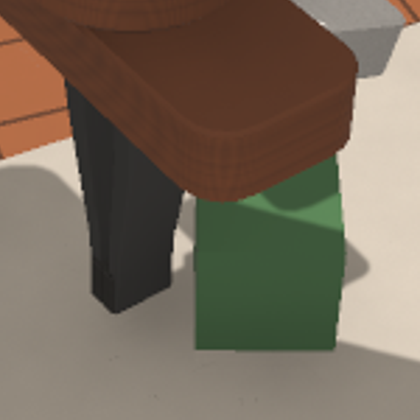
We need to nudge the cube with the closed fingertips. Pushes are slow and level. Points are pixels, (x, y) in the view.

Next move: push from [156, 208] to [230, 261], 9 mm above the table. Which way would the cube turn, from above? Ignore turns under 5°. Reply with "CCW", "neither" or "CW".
neither
